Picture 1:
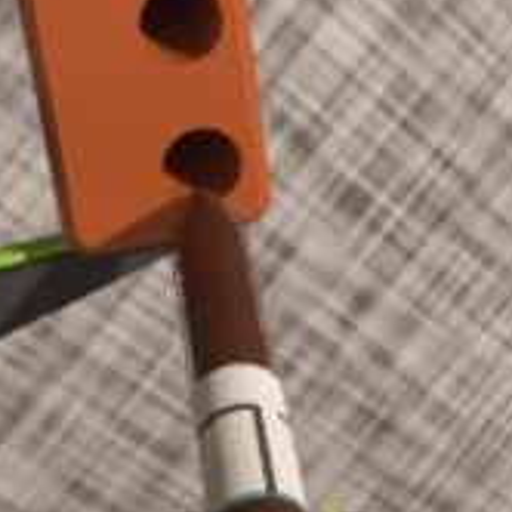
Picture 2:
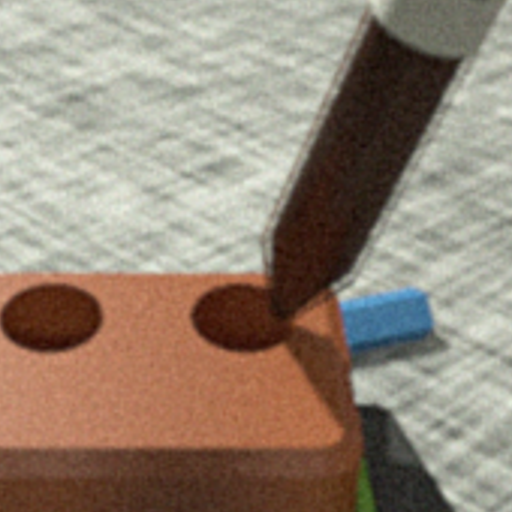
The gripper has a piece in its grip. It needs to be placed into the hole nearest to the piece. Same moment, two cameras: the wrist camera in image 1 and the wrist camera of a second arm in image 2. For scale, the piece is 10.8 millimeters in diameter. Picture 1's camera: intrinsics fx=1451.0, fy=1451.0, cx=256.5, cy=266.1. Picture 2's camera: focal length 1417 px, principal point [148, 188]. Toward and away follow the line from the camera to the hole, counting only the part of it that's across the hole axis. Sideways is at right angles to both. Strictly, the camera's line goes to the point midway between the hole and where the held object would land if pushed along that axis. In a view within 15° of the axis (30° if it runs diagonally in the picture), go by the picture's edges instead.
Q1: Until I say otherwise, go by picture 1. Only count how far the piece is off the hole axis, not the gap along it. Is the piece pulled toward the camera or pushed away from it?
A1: pushed
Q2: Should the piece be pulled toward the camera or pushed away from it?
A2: pulled
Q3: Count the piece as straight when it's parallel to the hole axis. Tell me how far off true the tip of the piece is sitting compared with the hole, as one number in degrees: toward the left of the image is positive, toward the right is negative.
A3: -8°
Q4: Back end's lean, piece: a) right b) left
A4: b
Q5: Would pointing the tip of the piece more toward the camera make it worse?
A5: Yes
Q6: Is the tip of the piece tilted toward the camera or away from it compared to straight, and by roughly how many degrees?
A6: Toward the camera, 14°
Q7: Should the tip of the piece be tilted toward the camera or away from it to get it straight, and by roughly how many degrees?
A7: Away from the camera, 14°
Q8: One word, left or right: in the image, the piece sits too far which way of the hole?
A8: left
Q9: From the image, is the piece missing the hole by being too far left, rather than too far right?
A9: Yes
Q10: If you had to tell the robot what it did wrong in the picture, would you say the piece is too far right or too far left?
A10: I'd say it's too far left.
